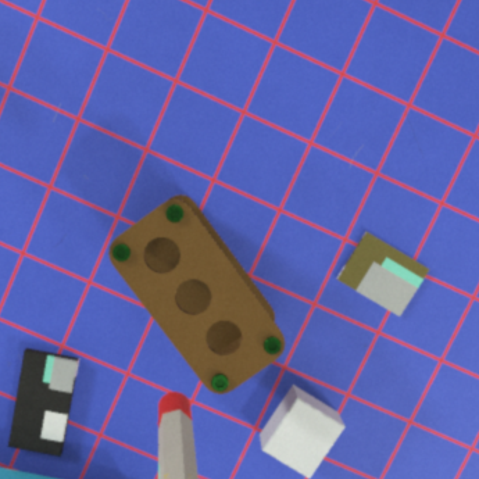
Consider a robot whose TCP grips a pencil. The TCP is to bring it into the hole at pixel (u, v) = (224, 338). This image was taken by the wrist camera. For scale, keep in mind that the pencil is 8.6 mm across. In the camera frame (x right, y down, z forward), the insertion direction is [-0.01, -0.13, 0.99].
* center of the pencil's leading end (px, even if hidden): [174, 405]
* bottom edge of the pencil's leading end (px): [174, 416]
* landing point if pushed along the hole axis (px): [185, 340]
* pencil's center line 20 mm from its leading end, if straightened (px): [168, 435]
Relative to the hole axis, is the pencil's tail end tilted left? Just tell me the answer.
no
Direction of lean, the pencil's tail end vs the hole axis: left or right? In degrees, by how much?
5° right
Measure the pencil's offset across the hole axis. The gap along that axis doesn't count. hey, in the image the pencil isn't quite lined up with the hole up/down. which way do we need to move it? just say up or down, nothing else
up
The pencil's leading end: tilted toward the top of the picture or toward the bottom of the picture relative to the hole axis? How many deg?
5° up
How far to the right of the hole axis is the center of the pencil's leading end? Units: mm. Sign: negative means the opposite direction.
-13.9
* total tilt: 7°
